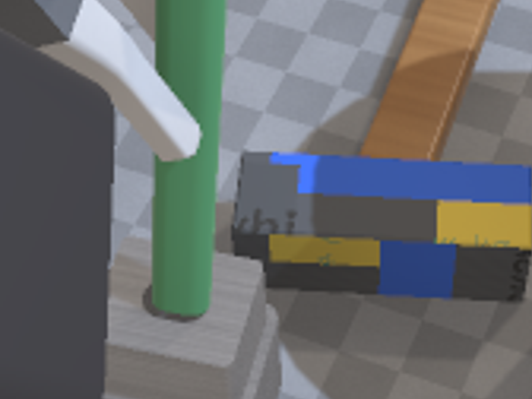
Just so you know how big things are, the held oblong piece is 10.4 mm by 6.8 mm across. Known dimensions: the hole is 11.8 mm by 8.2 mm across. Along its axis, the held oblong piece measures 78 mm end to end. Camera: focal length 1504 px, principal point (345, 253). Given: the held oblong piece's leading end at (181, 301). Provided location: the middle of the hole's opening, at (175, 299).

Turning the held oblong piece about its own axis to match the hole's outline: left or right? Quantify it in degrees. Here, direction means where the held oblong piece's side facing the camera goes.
Left, 4°

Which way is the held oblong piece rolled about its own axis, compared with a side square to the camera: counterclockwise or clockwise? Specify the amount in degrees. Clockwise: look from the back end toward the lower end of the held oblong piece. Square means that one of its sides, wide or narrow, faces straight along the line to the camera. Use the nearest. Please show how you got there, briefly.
Across its lower end, its midline runs from (155, 296) to (207, 306)
Square to the camera, that would run from (154, 300) to (207, 302)
So it's rolled about 12° clockwise
Answer: Clockwise, 12°

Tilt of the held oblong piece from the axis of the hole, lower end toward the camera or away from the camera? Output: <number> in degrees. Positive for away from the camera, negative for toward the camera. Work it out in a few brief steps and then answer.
Lower end at (181, 301)
50 mm back along its center line: (188, 74)
If it were straight, that would be at (150, 113)
The difference has a component of 37.6 px away from the camera
At about 5.06 px/mm, that's 37.6 / 5.06 = 7.4 mm
Its back end leans asin(7.4 / 50) = 9° that way, so its lower end points toward the camera
Answer: -9

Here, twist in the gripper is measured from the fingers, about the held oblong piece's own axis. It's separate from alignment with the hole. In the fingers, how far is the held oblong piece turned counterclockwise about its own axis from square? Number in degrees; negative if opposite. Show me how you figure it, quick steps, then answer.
Across its lower end, its midline runs from (155, 296) to (207, 306)
Square in the fingers, that would run from (155, 296) to (207, 306)
So it's rolled about 0°
Answer: 0

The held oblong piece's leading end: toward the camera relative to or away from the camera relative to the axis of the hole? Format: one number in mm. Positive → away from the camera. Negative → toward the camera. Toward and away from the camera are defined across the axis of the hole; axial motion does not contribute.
-1.2

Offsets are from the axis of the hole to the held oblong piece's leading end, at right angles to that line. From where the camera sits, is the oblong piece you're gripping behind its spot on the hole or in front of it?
In front

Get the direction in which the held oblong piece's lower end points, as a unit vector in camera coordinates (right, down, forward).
[-0.10, 0.71, 0.70]

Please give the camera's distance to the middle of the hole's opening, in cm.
26.5 cm

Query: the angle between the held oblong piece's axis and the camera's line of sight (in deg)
43°

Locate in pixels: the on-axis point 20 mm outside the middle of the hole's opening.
(164, 232)

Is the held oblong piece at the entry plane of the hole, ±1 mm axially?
Yes

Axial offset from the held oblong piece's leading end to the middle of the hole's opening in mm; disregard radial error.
0.9 mm
